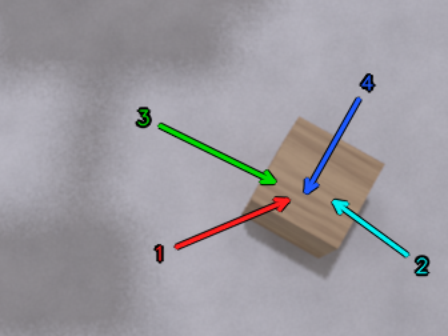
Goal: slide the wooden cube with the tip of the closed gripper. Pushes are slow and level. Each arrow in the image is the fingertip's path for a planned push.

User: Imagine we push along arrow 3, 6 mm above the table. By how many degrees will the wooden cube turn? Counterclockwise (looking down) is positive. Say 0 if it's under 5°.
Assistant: 0
